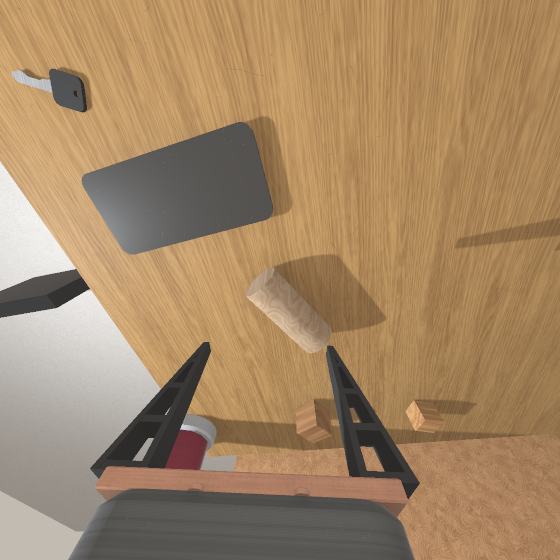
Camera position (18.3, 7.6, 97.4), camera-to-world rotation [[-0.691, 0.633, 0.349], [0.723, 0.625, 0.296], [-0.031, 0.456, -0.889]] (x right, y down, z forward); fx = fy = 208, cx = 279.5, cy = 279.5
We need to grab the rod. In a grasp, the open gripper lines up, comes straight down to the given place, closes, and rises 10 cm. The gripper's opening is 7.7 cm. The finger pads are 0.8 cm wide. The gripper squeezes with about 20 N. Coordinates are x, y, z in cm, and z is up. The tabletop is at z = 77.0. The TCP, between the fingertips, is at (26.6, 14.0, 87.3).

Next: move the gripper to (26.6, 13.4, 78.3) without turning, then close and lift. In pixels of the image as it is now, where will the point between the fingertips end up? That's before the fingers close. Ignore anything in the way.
(270, 280)

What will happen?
It slips out as the fingers close.
